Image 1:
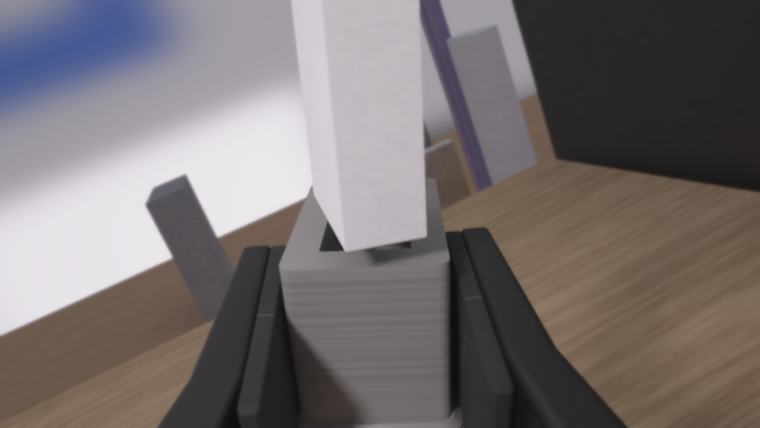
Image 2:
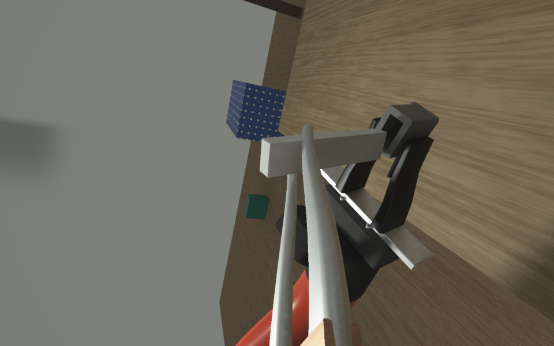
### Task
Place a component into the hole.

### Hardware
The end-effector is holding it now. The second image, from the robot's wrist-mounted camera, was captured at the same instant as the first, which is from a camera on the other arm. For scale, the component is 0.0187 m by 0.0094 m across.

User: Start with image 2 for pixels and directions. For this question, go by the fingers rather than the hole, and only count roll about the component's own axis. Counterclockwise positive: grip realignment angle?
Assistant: -19°
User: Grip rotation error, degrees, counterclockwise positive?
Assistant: +19°
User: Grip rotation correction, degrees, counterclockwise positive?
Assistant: -19°
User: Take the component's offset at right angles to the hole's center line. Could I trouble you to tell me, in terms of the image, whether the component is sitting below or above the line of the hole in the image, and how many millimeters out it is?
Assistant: Below, 6.9 mm
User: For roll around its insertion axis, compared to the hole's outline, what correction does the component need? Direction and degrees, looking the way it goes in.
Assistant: Clockwise 19°
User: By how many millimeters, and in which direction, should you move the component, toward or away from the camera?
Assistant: 5.7 mm toward the camera
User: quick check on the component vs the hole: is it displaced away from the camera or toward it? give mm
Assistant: away from the camera, 5.7 mm
